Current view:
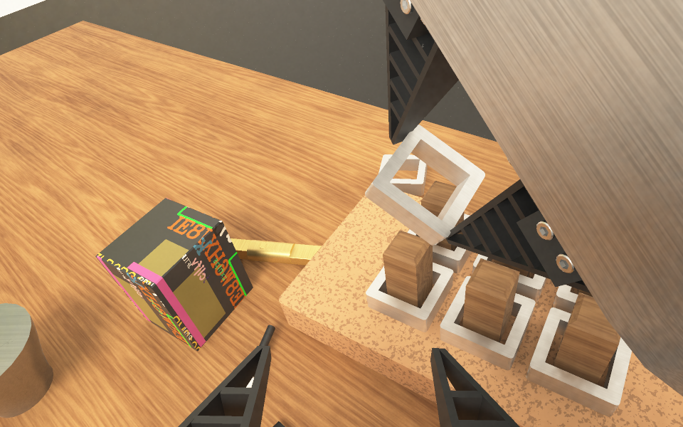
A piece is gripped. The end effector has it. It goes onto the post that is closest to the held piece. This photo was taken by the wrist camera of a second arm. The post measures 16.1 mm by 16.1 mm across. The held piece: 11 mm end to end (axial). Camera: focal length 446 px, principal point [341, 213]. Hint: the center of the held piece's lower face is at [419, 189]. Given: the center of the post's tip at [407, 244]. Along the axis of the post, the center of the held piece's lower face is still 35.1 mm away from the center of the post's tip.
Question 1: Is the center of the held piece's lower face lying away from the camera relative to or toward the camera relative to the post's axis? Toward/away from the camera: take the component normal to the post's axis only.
toward
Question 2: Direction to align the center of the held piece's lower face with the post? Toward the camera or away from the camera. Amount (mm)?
away, 4.2 mm
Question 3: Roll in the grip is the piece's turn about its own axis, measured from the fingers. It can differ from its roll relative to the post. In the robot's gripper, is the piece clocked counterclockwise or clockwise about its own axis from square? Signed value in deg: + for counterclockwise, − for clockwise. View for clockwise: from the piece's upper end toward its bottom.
+28
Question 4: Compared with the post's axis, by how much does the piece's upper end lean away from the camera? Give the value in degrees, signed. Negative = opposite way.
-26
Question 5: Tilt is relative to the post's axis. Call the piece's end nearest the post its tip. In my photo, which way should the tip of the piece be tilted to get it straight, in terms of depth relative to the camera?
Toward the camera
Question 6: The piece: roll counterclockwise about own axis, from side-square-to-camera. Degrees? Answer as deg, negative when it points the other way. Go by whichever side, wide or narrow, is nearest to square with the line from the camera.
+9
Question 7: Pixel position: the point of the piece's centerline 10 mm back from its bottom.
[430, 179]
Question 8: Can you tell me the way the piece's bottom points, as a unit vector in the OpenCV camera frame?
[-0.22, 0.33, 0.92]
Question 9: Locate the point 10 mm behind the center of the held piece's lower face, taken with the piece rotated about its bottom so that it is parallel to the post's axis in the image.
[418, 169]
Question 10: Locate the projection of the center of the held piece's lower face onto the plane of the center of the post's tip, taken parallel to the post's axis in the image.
[421, 251]
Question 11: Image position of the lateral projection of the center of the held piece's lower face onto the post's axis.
[403, 183]
